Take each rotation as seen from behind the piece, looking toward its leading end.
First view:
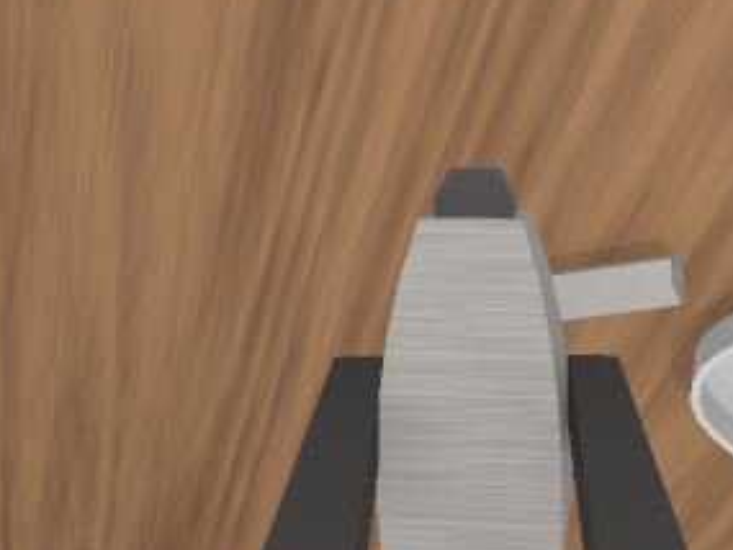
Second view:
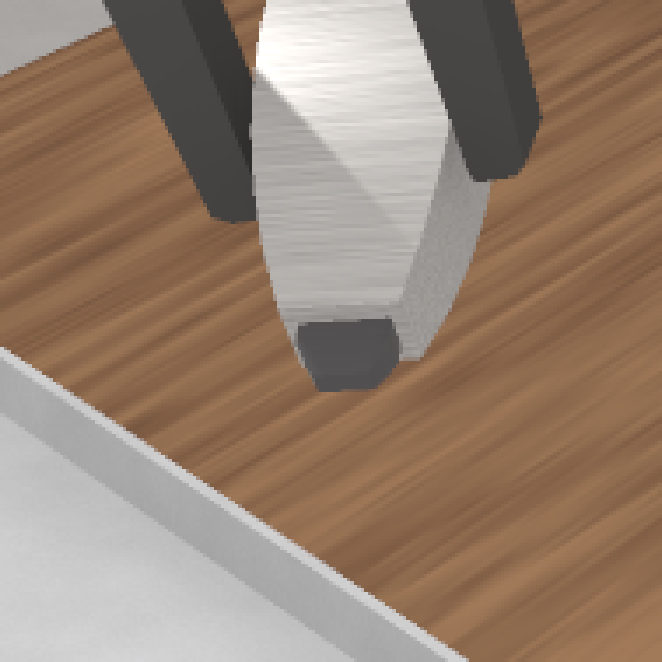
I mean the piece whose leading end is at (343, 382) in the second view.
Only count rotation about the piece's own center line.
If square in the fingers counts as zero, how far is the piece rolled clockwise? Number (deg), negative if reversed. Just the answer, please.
-9
